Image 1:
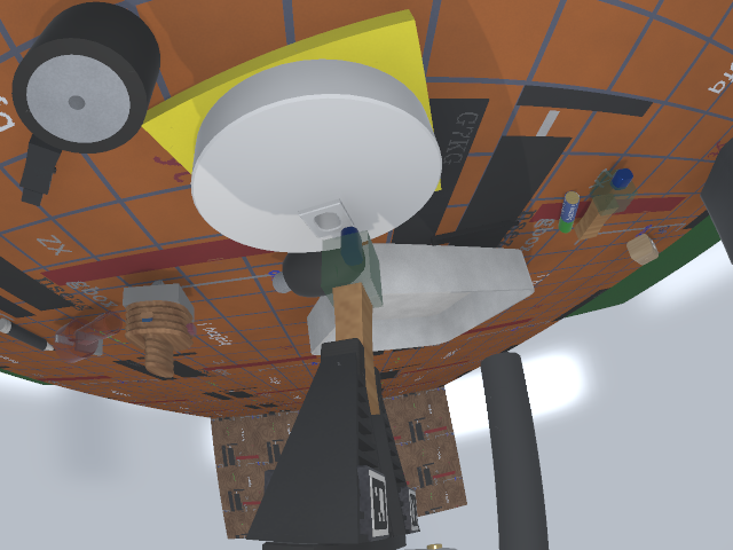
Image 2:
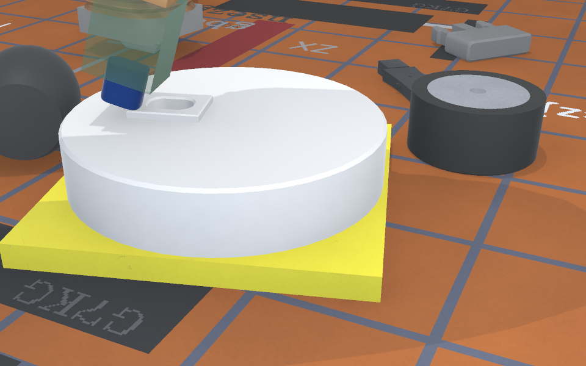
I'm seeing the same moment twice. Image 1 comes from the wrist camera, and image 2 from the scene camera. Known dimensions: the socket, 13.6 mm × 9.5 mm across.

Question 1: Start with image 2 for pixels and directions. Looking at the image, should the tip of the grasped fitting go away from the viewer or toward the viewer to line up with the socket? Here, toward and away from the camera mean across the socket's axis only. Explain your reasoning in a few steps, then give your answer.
Image 2: tip at (121, 101), socket at (170, 102)
Image 1: tip at (351, 235), socket at (328, 222)
Let g be the gap along the axis, d the offset away from image 2's camera, and s the offset to the right in image 2
s ≈ -14.4 mm
In image 2 it looks 1.0 mm out along the axis: 0.94 g + 0.35 d + 0.01 s = 1.0
In image 1 it looks 9.3 mm across the axis (right is positive): -0.82 d - 0.57 s = 9.3
Solving: g = 1.7 mm, d = -1.3 mm
Answer: Away
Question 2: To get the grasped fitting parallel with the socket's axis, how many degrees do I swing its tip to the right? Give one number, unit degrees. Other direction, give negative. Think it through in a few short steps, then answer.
Tip at (121, 101)
20 mm back along its center line: (134, 38)
If it were straight, that would be at (114, 35)
The difference has a component of 20.1 px to the right
At about 3.62 px/mm, that's 20.1 / 3.62 = 5.6 mm
Its tail end leans asin(5.6 / 20) = 16° that way, so its tip points to the left
Answer: 16
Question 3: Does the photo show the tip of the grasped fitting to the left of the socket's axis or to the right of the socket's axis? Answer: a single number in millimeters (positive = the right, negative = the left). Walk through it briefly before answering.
Tip at (121, 101), socket at (170, 102)
Gap along the axis ≈ 1.7 mm
Pushed straight in, it lands at (121, 107)
Its miss has a component of 49.4 px to the left
Scale that way ≈ 3.42 px/mm
Offset = 49.4 / 3.42 = 14.4 mm
Answer: -14.4
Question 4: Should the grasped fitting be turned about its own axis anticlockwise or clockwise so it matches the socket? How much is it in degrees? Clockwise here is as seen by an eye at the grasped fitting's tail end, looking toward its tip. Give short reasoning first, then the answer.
Across its tip, its midline runs from (102, 95) to (139, 108)
Matched to the socket, that would run from (102, 95) to (139, 108)
So it's rolled about 0°
Answer: 0°
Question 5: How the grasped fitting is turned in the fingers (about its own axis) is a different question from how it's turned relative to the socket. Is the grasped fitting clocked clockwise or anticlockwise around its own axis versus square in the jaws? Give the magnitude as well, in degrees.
0°
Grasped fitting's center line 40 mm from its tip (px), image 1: (353, 313)
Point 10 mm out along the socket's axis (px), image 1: (331, 243)
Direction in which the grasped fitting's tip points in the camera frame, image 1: [-0.05, -0.79, 0.62]
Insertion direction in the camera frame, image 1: [-0.17, -0.91, 0.39]
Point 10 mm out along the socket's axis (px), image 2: (168, 70)
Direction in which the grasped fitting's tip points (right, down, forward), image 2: [-0.29, 0.86, 0.43]
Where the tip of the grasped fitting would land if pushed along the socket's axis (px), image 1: (350, 232)
